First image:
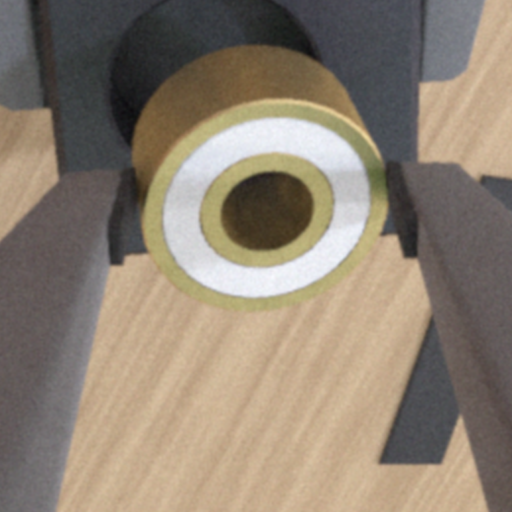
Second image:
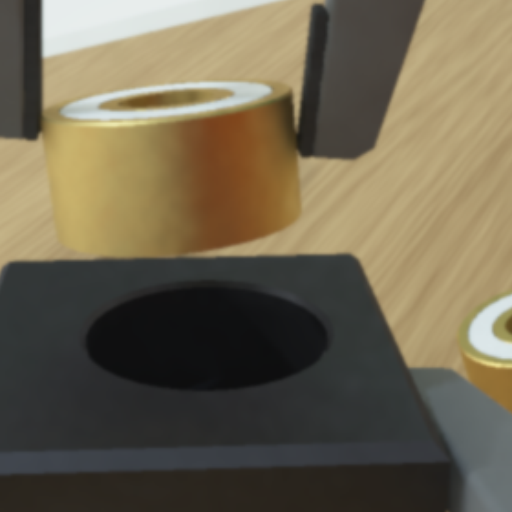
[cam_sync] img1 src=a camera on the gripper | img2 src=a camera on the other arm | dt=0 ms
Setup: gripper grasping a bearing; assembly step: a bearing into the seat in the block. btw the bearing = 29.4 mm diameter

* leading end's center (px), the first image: (246, 148)
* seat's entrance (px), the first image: (216, 93)
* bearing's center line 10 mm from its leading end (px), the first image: (260, 190)
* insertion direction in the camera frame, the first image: [-0.07, -0.35, 0.93]
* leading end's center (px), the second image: (179, 219)
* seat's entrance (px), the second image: (206, 329)
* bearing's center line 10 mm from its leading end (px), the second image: (170, 137)
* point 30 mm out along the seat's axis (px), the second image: (203, 87)
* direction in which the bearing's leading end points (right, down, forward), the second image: [0.10, 0.96, 0.27]
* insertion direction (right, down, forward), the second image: [0.01, 0.94, 0.35]
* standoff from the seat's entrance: 0.014 m
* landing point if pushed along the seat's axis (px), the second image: (181, 322)
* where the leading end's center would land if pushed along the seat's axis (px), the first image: (238, 106)

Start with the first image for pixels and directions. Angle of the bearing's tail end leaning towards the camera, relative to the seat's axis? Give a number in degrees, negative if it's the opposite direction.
-5.3

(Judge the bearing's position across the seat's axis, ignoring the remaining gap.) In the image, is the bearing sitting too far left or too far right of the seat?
Right

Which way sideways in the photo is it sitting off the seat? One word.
right

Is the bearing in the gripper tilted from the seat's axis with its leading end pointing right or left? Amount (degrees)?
left, 4.1°

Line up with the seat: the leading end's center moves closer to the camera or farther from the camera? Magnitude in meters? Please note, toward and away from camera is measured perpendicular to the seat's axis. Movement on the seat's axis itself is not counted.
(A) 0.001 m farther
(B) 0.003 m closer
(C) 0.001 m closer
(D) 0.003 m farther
B

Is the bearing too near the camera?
No
